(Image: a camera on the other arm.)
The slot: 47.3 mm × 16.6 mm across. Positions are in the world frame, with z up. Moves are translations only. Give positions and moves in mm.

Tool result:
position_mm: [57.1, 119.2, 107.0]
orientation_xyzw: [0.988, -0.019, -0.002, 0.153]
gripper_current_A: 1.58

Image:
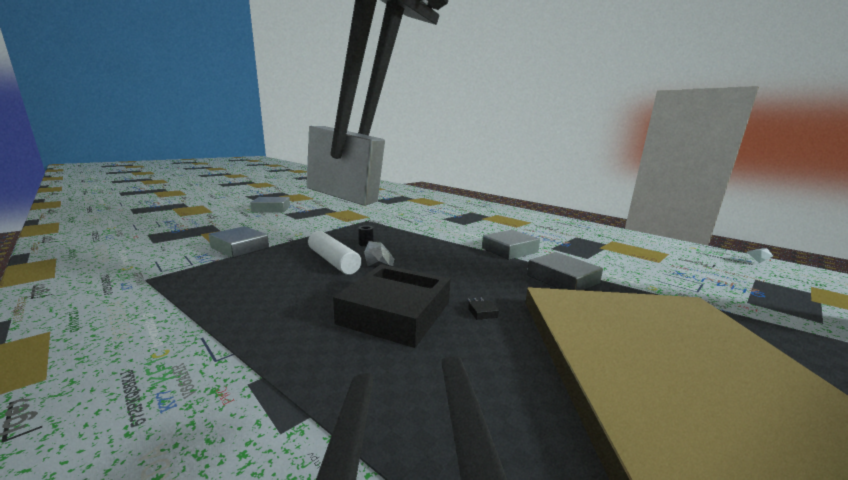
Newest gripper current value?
1.58 A

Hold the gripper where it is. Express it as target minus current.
[0.0, 0.0, 0.0]
